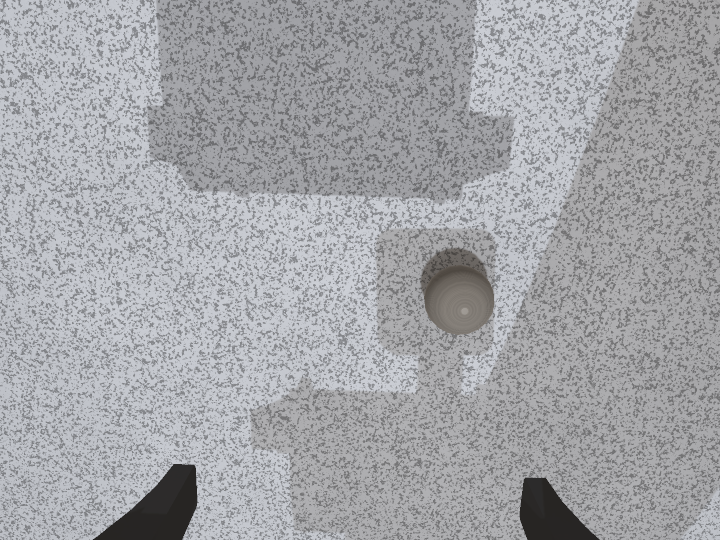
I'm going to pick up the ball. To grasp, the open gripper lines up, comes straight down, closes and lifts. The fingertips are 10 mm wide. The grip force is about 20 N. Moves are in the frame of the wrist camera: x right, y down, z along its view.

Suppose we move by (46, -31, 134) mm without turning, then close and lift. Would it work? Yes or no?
Yes

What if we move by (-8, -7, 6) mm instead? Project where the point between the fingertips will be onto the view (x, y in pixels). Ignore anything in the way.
(320, 447)

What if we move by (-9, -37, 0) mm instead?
(312, 306)

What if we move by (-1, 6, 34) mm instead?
(353, 458)

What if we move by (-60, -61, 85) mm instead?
(195, 224)
